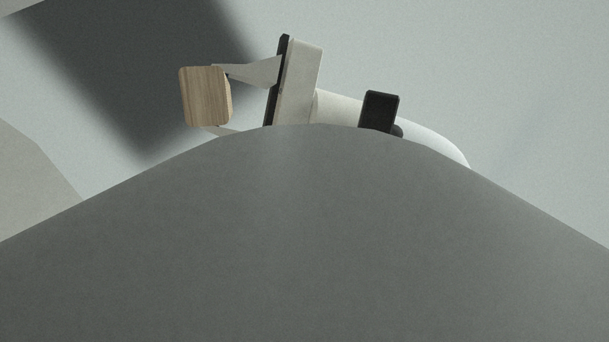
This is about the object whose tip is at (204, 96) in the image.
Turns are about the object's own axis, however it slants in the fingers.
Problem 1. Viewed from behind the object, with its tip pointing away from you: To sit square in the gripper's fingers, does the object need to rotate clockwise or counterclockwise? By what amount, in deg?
counterclockwise, 17 deg
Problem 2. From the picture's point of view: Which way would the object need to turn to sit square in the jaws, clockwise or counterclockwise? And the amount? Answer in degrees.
clockwise, 17 deg
